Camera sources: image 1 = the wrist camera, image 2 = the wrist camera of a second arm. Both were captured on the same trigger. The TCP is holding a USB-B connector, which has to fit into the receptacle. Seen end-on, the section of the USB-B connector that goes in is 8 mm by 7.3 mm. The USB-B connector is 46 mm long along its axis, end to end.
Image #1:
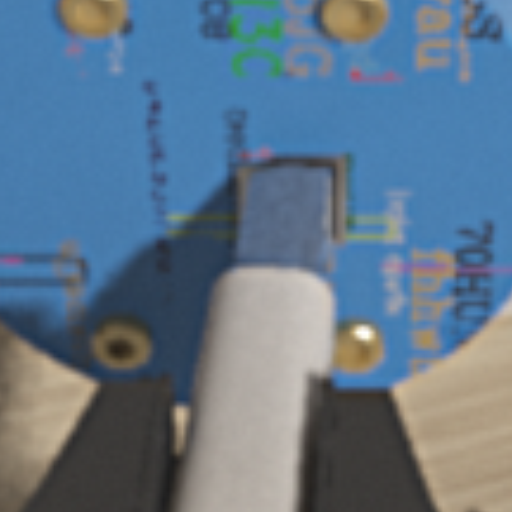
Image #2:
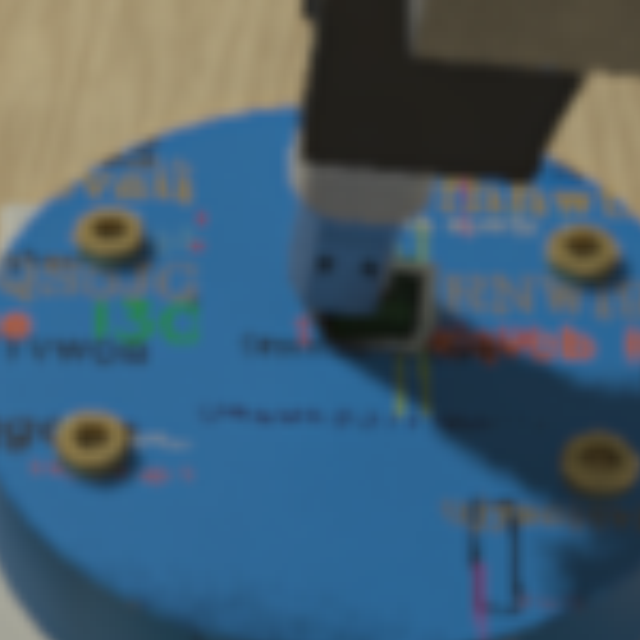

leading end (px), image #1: (292, 195)
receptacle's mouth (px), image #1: (292, 201)
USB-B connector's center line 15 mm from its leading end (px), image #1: (269, 340)
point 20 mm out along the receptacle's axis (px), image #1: (276, 381)
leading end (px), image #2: (337, 278)
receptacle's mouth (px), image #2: (372, 304)
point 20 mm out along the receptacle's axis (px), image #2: (391, 118)
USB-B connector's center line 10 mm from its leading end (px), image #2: (356, 194)
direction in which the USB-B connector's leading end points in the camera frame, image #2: [-0.05, 0.60, 0.80]
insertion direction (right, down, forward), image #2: [0.03, 0.65, 0.76]
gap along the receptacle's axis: 2.6 mm
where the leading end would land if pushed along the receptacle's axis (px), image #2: (335, 301)
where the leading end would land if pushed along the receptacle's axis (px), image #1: (294, 175)

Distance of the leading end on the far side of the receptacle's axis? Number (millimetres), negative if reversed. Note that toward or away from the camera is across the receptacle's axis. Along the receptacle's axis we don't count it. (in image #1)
-3.0

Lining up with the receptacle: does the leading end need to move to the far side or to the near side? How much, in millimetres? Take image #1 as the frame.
3.0 mm to the far side

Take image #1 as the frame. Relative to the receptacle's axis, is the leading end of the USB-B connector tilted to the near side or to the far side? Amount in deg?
5° to the near side

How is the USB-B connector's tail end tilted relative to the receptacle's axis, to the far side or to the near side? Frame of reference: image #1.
far side

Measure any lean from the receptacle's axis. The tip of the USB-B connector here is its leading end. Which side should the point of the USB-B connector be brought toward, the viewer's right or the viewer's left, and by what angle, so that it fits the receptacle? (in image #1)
The viewer's left, 3°

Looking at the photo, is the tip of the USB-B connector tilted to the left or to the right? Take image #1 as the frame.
To the right.
